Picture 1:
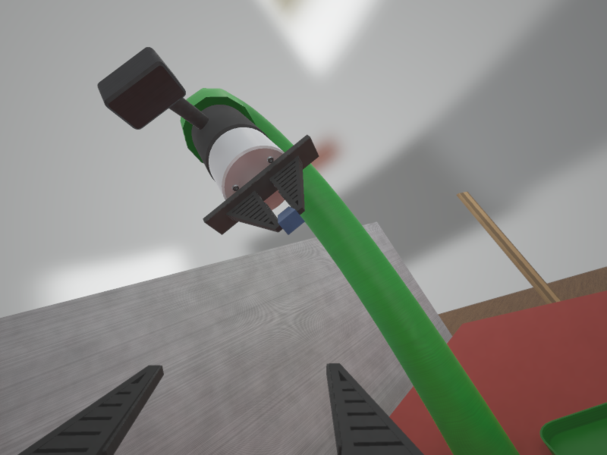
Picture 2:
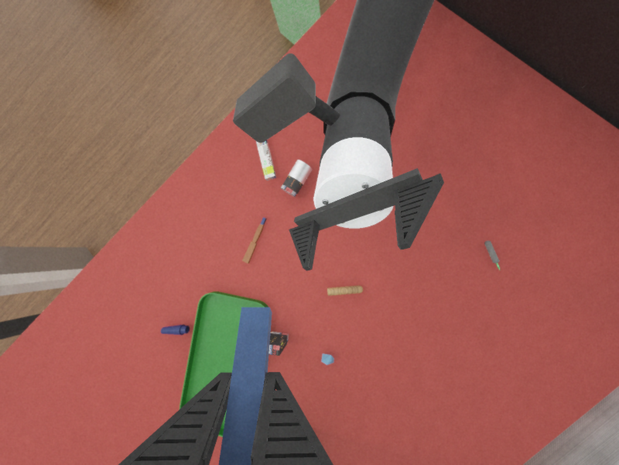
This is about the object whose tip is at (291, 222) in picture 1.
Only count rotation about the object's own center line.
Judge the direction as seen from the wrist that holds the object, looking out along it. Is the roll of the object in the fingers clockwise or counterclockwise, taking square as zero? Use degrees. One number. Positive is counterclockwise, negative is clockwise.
0
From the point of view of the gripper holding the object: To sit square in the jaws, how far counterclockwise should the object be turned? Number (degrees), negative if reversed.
0
